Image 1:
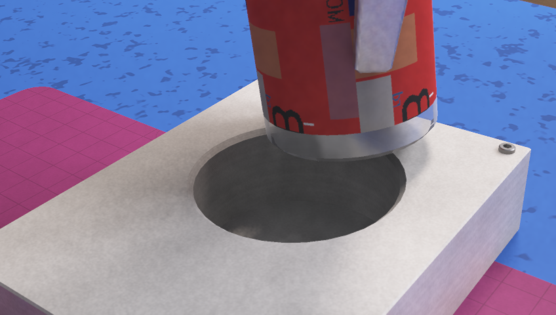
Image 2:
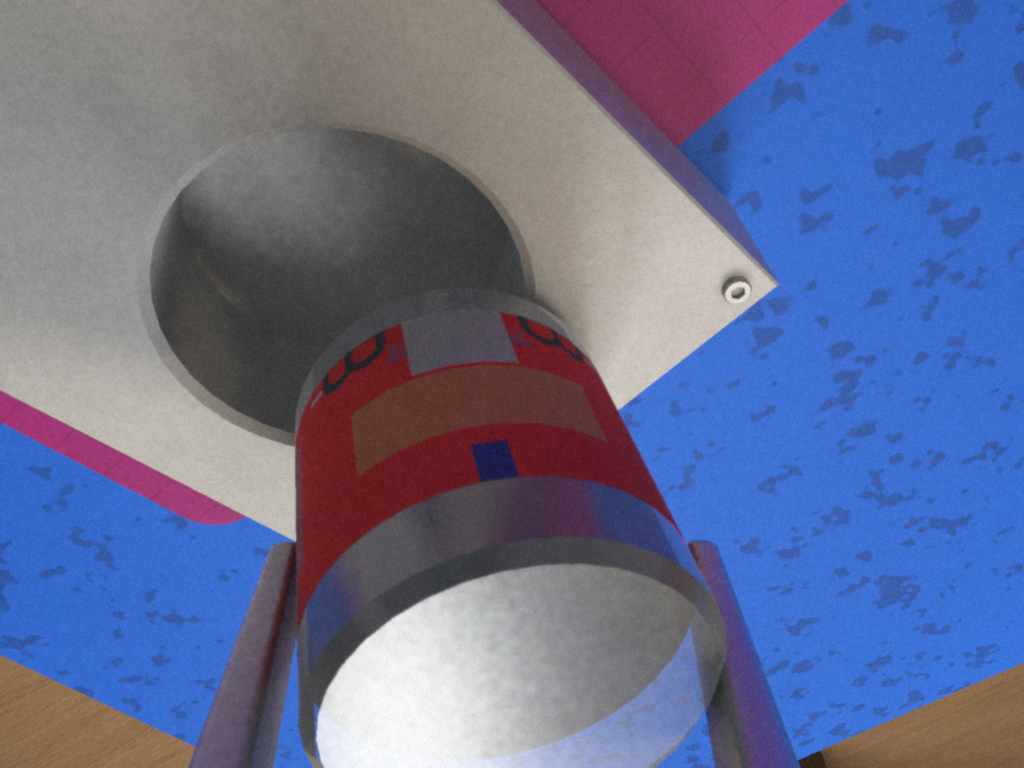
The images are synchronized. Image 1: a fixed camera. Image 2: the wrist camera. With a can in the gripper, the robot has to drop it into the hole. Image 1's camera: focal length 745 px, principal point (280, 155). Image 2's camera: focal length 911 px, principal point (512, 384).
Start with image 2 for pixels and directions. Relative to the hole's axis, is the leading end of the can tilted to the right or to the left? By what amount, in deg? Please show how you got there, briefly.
Leading end at (450, 417)
50 mm back along its center line: (506, 641)
If it were straight, that would be at (467, 665)
The difference has a component of 37.6 px to the right
At about 7.65 px/mm, that's 37.6 / 7.65 = 4.9 mm
Its rear end leans asin(4.9 / 50) = 6° that way, so its leading end points to the left
Final answer: 6° left
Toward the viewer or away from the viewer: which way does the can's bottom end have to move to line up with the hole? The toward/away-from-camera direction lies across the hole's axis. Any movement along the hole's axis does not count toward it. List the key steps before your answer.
Image 2: leading end at (450, 417), hole at (342, 309)
Image 1: leading end at (351, 126), hole at (296, 176)
Let g be the gap along the axis, d the offset away from image 2's camera, and s the offset to the right in image 2
s ≈ 18.1 mm
In image 2 it looks 16.9 mm out along the axis: 0.56 g + 0.82 d - 0.09 s = 16.9
In image 1 it looks 14.8 mm out along the axis: 0.85 g + 0.03 d + 0.53 s = 14.8
Solving: g = 5.5 mm, d = 18.9 mm
Final answer: Toward
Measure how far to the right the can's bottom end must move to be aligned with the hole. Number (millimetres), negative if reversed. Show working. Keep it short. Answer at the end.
Leading end at (450, 417), hole at (342, 309)
Gap along the axis ≈ 5.4 mm
Pushed straight in, it lands at (449, 397)
Its miss has a component of 106.5 px to the right
Scale that way ≈ 5.9 px/mm
Offset = 106.5 / 5.9 = 18.1 mm
Final answer: -18.1
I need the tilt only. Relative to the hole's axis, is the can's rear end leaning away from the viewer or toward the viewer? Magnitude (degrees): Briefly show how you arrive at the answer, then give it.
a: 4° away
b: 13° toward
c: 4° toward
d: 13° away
If it were straight, the can would be seen about 41° from end-on
It's seen about 37° from end-on
Its rear end leans 41 - 37 = 4° toward the viewer, so its leading end points away from the viewer
Final answer: c
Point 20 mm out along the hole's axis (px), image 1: (293, 115)
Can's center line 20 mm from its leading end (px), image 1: (344, 65)
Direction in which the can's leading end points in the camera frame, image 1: [0.13, 0.90, 0.42]
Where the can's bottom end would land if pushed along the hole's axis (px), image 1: (351, 141)
